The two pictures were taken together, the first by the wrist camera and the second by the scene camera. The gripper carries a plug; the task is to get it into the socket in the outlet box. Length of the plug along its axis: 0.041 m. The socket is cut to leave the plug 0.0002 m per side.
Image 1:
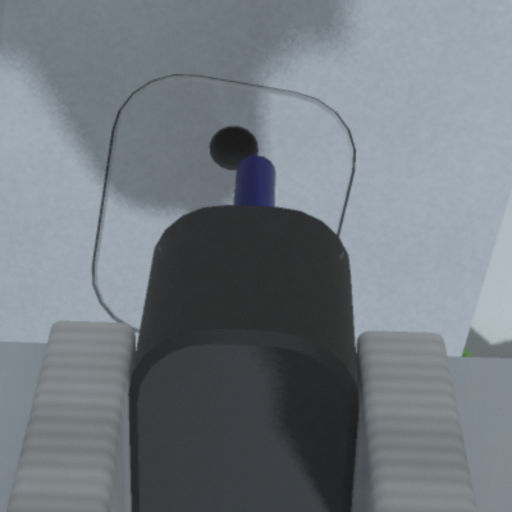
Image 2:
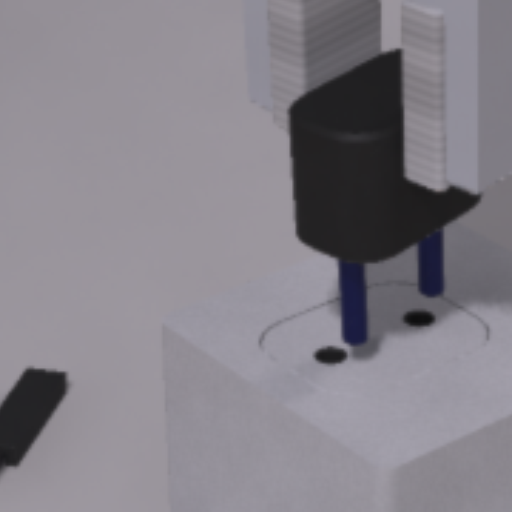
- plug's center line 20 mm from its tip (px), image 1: (248, 346)

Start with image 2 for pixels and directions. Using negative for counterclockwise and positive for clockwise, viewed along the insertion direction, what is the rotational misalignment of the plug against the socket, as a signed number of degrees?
-9.0°

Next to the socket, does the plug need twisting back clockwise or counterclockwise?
clockwise

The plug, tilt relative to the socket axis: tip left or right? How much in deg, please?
2.5° right
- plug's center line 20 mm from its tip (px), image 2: (389, 208)
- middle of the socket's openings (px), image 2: (375, 336)
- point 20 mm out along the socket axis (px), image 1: (212, 308)
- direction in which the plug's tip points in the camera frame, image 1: [0.09, -0.48, 0.87]
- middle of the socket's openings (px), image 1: (219, 220)
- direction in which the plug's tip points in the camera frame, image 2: [0.02, 0.85, 0.52]
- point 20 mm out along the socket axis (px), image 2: (375, 229)
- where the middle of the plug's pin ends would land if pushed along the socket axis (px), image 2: (394, 345)
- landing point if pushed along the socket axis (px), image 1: (254, 221)

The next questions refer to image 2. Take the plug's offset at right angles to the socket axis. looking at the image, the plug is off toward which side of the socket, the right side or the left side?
the right side

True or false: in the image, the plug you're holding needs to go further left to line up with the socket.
True

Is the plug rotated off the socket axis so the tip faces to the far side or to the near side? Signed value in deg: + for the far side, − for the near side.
1.6

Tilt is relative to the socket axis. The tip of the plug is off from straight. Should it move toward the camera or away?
toward
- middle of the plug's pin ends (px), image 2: (394, 316)

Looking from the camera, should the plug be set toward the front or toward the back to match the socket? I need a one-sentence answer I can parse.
It should be set toward the back.

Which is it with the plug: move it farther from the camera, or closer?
Move it farther from the camera, 3 mm.
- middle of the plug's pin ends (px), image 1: (254, 243)

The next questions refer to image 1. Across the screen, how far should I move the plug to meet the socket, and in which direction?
4 mm to the left

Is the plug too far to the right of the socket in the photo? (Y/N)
Y
